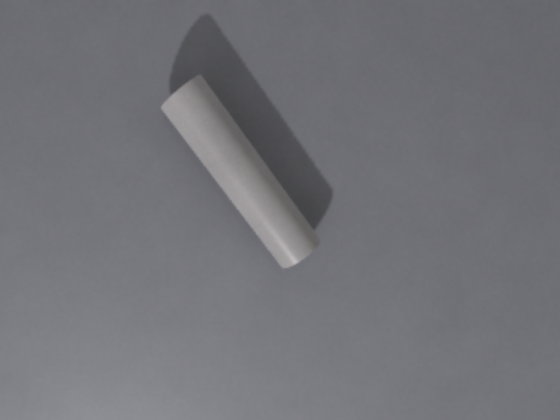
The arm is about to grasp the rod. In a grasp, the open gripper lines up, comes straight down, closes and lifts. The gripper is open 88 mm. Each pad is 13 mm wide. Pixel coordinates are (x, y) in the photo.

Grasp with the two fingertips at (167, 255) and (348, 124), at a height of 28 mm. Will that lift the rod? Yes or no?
No
